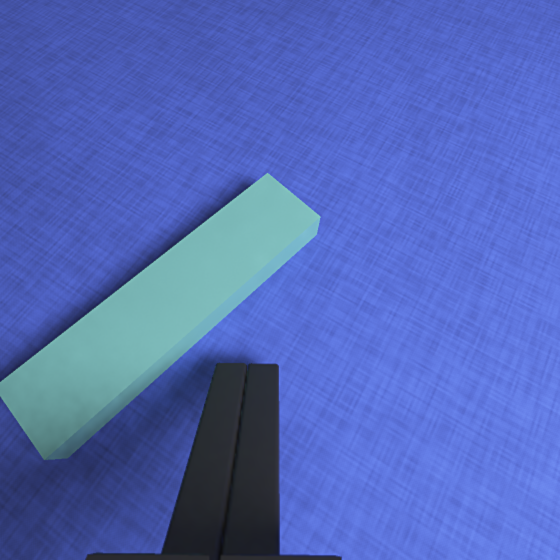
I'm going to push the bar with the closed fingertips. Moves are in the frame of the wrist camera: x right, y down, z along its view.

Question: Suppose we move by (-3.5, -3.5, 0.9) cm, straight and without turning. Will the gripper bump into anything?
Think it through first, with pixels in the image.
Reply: Path of the gripper's tip: (247, 371) to (164, 280)
Height above the table: 1.0 cm to 1.5 cm
After 1.6 cm, a finger hits the bar at (188, 333).
Answer: Yes
